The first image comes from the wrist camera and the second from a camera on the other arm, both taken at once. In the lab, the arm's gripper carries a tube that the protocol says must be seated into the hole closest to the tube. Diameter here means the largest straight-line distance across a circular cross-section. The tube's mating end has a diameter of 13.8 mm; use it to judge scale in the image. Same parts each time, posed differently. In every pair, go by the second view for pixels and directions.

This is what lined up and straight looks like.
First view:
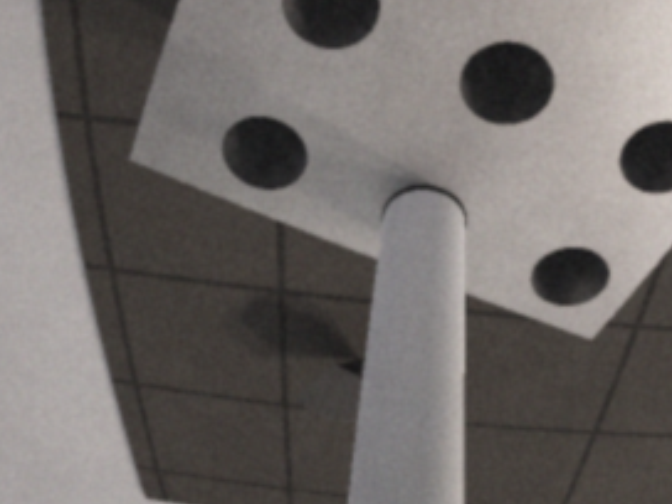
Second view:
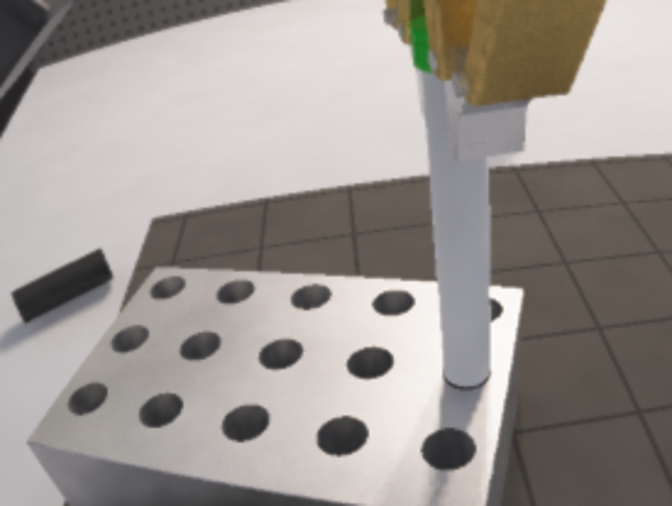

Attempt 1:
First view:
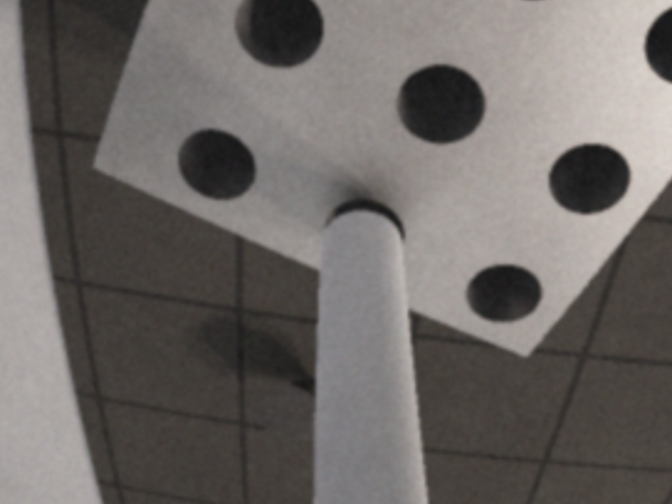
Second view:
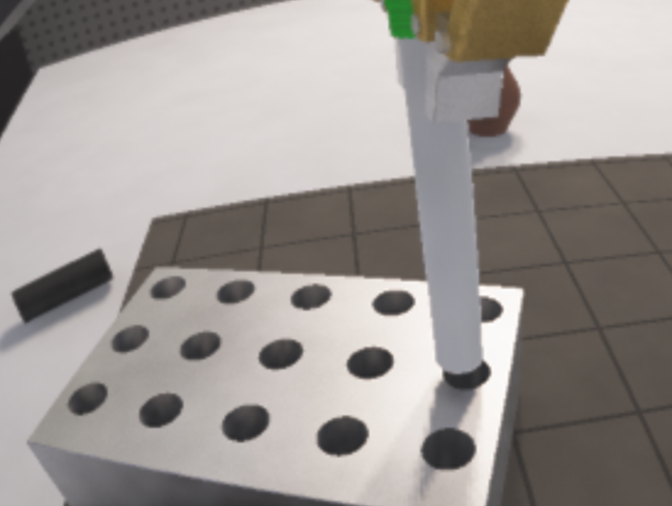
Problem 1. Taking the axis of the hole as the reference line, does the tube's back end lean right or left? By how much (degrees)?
left, 2.0 degrees
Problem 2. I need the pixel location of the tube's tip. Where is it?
[459, 360]
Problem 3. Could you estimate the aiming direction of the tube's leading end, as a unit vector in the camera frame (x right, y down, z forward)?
[0.11, 0.80, 0.59]
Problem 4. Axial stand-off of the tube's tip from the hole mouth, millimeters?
5.3 mm
